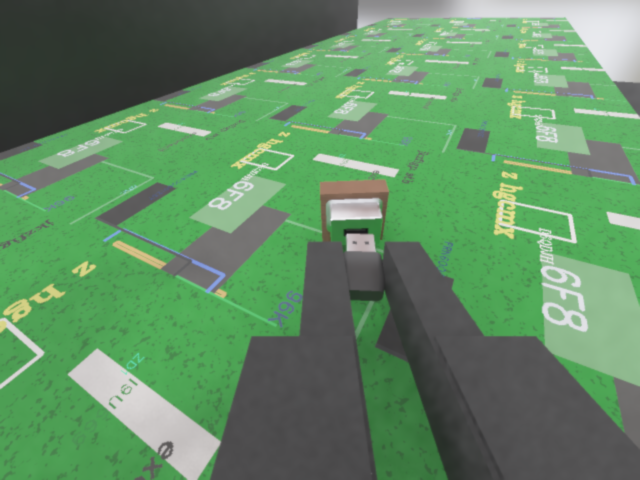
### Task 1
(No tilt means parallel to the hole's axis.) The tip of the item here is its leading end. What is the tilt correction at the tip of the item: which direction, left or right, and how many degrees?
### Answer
Left, 3°
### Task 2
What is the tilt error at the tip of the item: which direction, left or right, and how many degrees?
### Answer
Right, 3°
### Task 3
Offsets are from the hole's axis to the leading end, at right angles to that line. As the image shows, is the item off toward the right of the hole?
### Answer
Yes
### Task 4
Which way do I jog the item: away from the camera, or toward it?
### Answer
away
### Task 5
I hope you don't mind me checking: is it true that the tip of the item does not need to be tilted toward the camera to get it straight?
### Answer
Yes
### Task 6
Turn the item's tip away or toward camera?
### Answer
away
